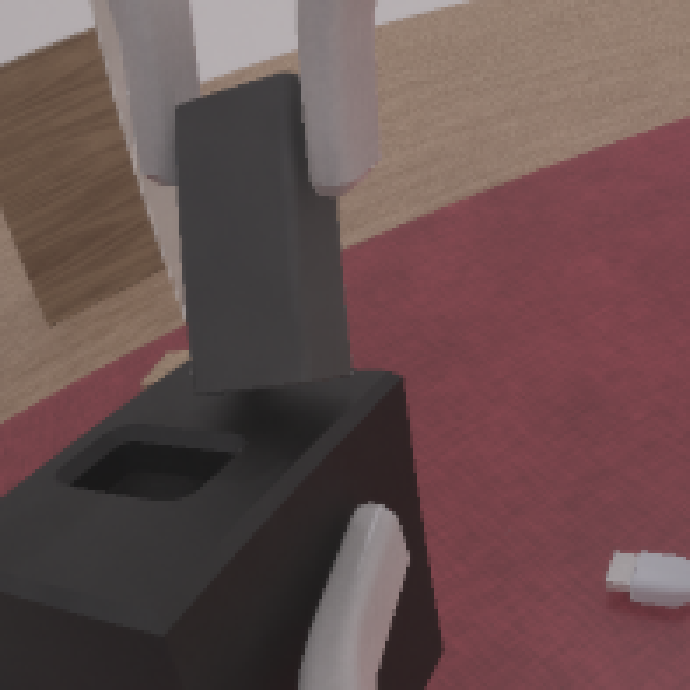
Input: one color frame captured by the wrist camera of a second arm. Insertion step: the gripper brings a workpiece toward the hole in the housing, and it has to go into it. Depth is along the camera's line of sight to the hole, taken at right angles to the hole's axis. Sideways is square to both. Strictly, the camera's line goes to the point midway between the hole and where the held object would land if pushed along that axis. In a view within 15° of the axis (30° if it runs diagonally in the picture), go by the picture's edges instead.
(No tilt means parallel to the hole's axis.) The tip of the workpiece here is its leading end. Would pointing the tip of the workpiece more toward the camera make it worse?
Yes

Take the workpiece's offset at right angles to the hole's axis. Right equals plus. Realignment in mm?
-15.5 mm

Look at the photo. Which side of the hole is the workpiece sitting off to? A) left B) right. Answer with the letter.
B

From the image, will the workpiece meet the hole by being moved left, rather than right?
Yes

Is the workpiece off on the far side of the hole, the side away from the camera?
Yes

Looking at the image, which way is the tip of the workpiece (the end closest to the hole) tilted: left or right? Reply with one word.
left
